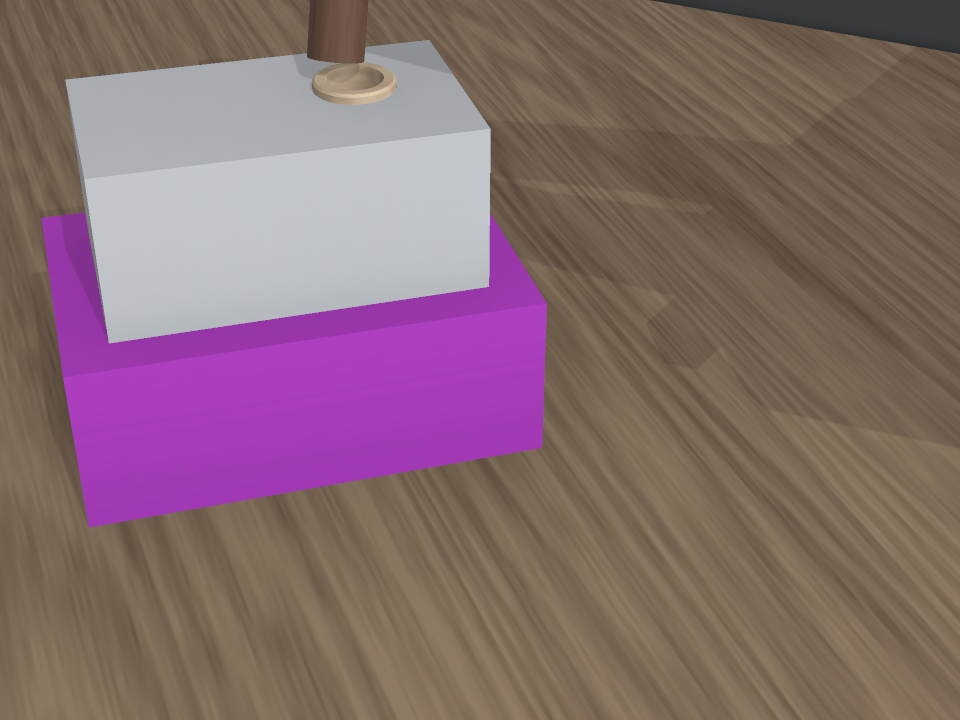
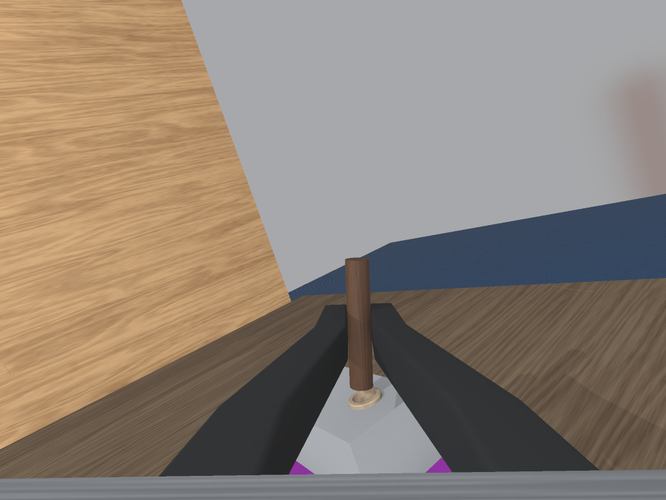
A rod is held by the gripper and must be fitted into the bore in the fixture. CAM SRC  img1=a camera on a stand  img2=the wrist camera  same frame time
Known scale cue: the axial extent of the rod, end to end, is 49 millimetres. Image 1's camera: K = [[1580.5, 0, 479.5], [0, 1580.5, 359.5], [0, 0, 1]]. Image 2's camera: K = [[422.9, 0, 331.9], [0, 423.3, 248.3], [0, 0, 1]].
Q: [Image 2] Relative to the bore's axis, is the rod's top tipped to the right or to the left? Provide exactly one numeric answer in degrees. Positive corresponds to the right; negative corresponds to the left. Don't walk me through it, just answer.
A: 17
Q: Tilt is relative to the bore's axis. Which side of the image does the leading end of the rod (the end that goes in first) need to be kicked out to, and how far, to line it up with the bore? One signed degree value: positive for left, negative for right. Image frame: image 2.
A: -17°
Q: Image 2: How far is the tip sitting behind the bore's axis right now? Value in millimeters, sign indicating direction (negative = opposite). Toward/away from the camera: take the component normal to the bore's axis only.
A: 3.0
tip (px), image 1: (335, 59)
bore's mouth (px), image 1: (354, 77)
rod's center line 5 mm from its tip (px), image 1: (337, 26)
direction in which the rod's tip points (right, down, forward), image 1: [-0.09, 0.95, 0.30]
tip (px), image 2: (361, 385)
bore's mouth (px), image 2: (364, 395)
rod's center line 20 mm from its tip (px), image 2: (359, 334)
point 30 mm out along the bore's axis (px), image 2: (338, 322)
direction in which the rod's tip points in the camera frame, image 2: [0.04, 0.99, 0.11]
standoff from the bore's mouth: 2.7 mm
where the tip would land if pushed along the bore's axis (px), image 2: (363, 392)
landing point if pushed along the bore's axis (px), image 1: (336, 75)
